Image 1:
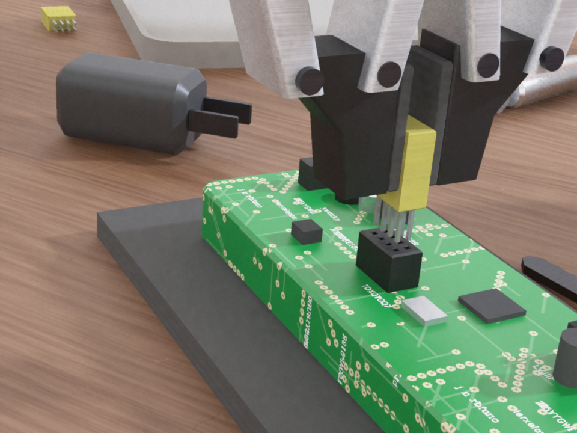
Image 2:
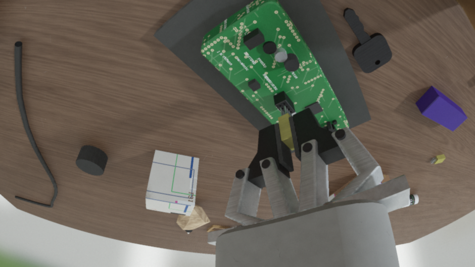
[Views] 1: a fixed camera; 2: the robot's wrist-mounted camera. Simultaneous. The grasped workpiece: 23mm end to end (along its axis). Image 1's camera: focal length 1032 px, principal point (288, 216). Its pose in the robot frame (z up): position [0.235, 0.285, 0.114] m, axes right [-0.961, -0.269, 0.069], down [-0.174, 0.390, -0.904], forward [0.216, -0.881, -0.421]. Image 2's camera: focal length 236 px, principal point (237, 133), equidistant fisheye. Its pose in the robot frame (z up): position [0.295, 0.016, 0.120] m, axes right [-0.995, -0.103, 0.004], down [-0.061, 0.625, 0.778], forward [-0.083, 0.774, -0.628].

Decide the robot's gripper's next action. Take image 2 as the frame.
It's lined up and straight, so guide it straight in.
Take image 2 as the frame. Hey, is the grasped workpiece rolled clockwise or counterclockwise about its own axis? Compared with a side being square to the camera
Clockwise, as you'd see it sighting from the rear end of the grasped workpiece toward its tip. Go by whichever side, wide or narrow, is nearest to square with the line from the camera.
Counterclockwise
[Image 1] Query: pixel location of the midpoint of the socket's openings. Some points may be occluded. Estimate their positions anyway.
(390, 240)
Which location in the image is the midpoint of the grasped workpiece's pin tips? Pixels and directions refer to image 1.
(391, 232)
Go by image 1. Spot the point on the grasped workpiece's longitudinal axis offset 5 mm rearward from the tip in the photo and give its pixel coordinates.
(394, 208)
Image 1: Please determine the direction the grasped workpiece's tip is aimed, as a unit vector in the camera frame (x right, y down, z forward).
[-0.07, 0.90, 0.42]
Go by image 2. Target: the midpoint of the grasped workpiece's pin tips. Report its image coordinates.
(285, 111)
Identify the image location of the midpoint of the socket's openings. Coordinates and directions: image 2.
(285, 109)
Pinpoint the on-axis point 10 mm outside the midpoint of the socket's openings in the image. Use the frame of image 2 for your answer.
(288, 122)
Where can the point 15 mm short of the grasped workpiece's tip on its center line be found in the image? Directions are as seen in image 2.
(289, 132)
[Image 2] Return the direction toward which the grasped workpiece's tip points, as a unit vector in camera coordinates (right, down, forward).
[-0.01, -0.78, 0.63]
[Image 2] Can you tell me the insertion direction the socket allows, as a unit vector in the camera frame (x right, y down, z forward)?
[0.00, -0.78, 0.63]
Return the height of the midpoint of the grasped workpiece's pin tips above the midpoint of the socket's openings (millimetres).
1.7
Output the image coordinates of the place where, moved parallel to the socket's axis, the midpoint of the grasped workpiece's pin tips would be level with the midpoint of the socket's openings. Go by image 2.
(285, 109)
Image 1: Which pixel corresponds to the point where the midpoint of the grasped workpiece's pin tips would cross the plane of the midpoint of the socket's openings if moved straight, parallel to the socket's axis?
(390, 240)
